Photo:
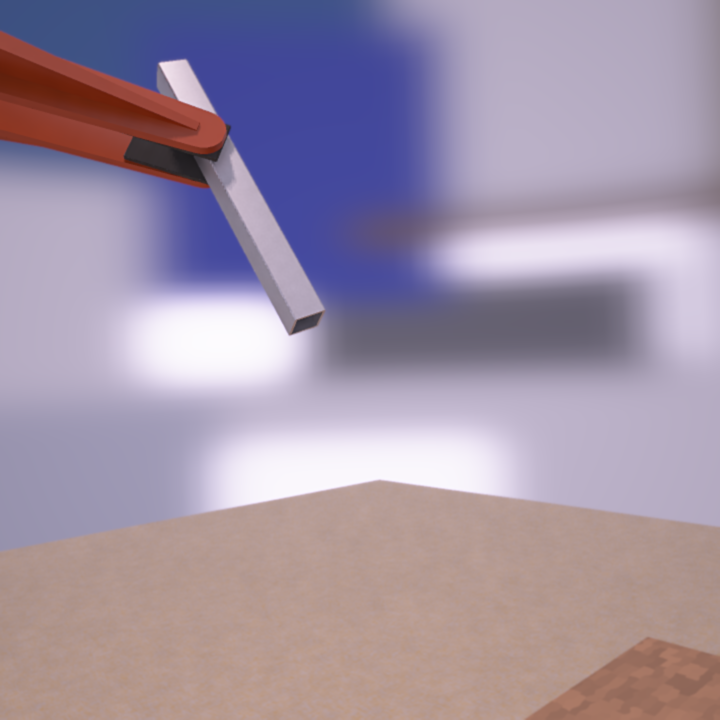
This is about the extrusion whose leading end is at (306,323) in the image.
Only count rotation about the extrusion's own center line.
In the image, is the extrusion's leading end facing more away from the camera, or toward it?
Toward
